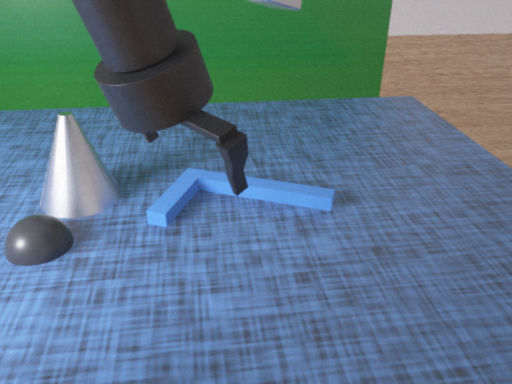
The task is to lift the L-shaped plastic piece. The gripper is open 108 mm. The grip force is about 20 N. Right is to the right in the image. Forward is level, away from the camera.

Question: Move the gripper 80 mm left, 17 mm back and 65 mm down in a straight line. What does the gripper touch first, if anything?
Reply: Nothing
